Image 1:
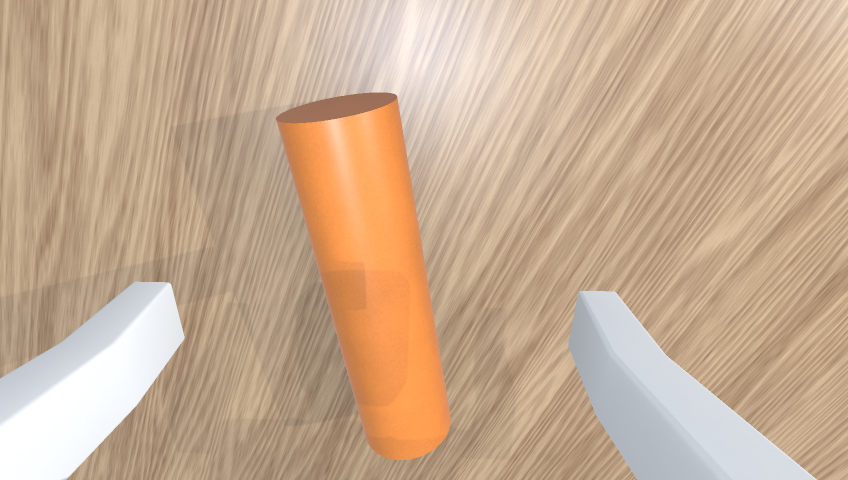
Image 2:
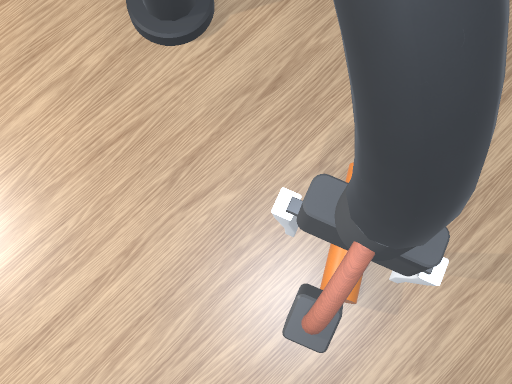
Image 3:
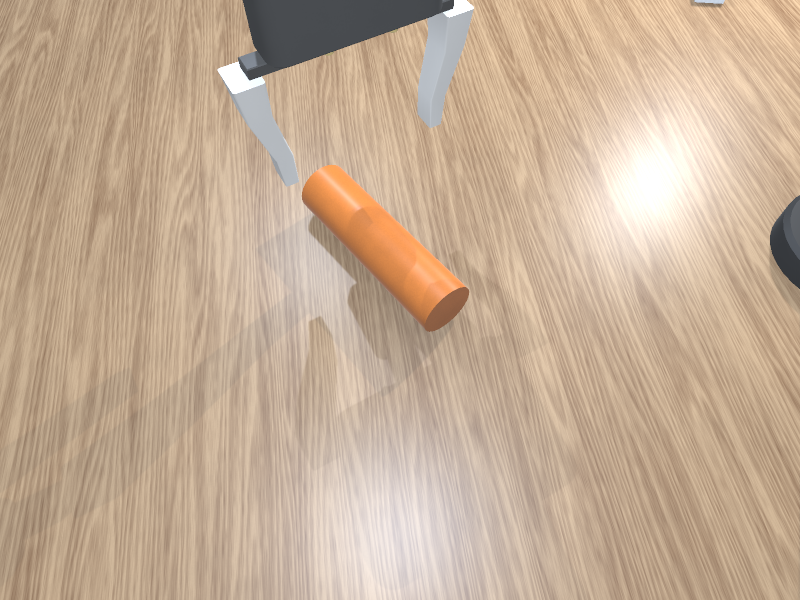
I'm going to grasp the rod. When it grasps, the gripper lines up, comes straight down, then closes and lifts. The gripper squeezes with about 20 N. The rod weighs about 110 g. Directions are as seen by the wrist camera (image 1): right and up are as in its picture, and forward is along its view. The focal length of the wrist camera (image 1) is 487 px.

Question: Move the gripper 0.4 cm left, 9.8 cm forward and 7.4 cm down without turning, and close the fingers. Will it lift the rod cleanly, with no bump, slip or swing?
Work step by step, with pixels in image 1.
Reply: Open fingertips: (286, 456) and (491, 460)
Their height above the table: 2.0 cm
Way in: clear.
Between the pads: nothing. They close 0.8 cm to the side of it.
Answer: No
